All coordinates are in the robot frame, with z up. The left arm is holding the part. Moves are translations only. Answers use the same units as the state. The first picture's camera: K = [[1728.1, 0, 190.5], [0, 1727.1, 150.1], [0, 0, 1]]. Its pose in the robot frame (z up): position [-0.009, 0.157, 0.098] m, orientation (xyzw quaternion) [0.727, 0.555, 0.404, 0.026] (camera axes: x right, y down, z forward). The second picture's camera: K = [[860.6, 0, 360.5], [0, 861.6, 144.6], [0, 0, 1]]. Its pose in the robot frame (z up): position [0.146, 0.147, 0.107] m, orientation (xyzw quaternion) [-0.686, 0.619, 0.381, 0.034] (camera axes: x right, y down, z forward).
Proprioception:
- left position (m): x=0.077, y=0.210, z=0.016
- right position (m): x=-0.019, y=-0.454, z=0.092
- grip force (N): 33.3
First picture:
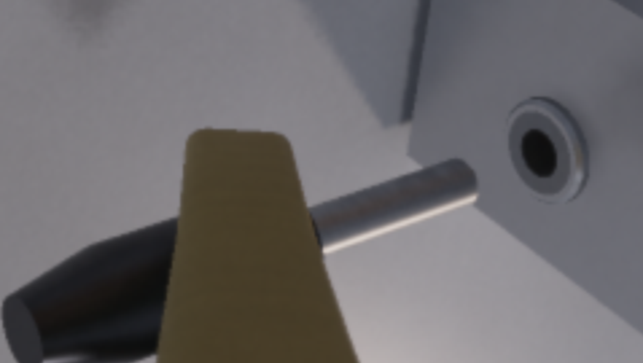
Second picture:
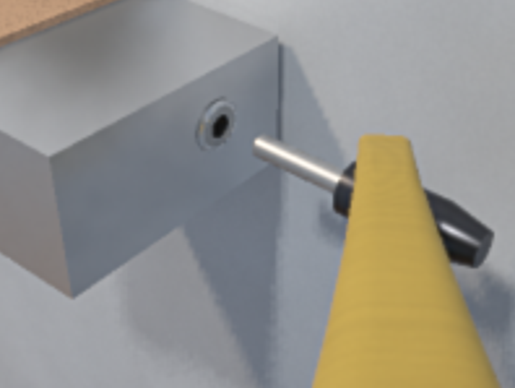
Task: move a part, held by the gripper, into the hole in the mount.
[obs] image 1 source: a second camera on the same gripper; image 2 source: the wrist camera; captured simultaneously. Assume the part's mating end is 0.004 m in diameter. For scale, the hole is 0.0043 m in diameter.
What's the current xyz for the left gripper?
x=0.077, y=0.210, z=0.016
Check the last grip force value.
33.3 N
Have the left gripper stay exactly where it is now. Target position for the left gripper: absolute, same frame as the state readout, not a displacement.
x=0.077, y=0.210, z=0.016
